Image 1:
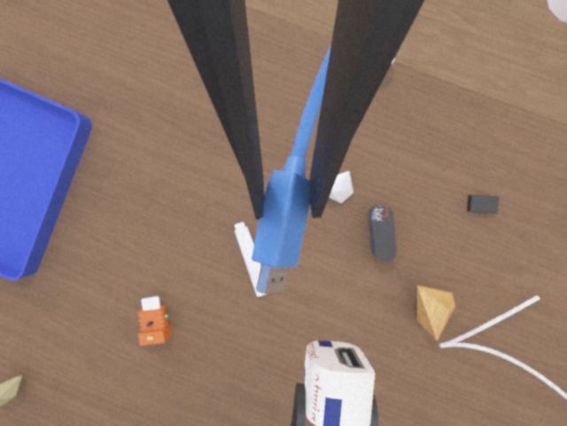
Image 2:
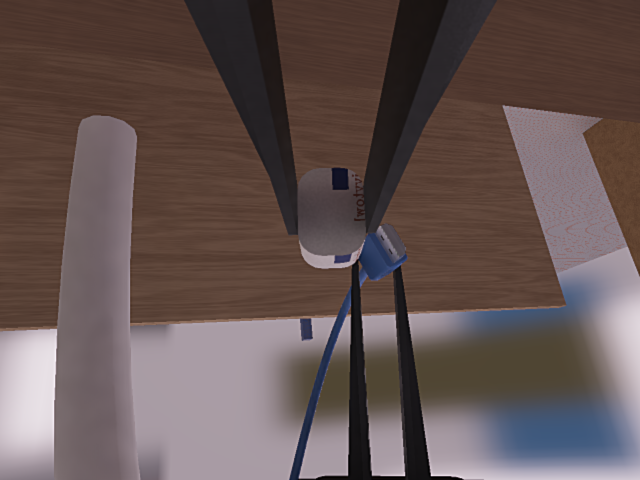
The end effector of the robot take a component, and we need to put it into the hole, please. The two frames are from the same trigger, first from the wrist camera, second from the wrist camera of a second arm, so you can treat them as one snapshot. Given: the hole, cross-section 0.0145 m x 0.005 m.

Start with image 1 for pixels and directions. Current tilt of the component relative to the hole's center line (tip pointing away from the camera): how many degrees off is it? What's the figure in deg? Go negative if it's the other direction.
-1

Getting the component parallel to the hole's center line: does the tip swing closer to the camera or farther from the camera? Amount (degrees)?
Farther, 1 degree

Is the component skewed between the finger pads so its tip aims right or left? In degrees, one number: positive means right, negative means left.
-14

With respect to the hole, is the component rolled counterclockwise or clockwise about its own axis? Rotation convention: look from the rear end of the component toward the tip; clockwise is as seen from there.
Clockwise

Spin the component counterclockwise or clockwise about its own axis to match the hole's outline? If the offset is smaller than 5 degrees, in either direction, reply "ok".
Counterclockwise

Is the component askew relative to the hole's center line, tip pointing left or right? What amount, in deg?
Left, 7 degrees

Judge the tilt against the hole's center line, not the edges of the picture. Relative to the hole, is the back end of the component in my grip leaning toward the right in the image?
Yes

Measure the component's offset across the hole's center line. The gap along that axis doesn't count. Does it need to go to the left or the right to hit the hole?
right

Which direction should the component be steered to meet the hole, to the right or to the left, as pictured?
It should be steered to the right.
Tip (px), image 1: (268, 290)
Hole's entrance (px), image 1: (347, 356)
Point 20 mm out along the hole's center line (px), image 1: (353, 295)
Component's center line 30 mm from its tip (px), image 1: (287, 201)
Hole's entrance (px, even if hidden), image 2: (321, 230)
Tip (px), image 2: (394, 238)
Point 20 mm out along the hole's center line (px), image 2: (321, 248)
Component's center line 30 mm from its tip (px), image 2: (375, 259)
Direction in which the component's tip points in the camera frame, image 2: [0.11, -0.30, -0.95]
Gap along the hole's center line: 18.5 mm
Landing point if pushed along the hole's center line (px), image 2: (404, 221)
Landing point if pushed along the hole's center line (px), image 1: (263, 346)
